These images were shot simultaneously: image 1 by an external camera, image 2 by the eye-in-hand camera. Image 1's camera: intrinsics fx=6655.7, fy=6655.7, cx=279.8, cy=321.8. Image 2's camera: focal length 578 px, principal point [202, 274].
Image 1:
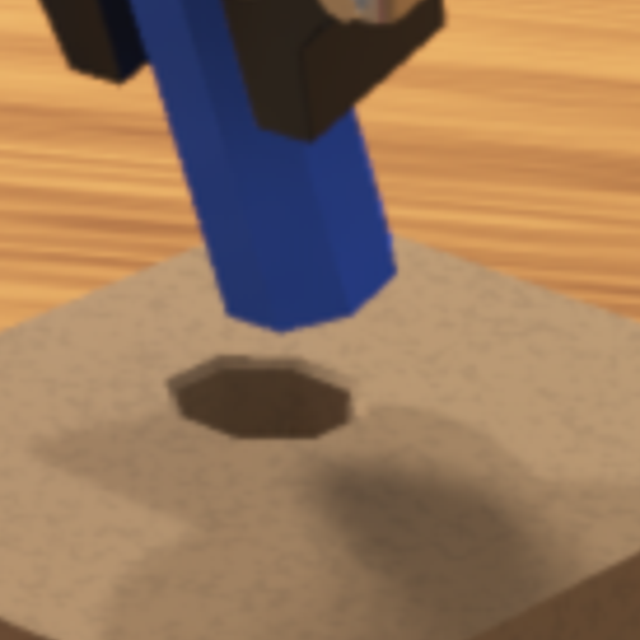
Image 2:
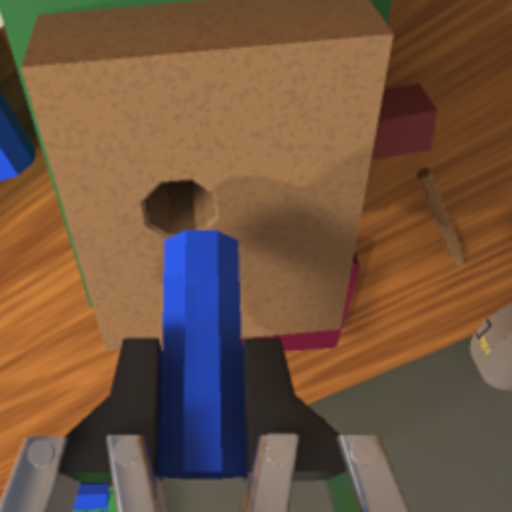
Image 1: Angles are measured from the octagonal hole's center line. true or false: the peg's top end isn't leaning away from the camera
true
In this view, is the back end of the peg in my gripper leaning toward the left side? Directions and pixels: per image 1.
Yes
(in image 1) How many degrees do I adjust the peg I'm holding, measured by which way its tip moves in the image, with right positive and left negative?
-16°
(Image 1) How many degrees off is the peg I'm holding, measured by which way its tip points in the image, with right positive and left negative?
16°
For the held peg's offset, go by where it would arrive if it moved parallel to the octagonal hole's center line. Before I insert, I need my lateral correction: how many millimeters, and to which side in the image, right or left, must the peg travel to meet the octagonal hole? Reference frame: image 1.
3 mm, left
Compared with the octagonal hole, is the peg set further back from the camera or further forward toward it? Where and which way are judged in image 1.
Further forward
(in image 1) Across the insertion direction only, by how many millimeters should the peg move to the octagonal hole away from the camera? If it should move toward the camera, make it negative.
+3 mm
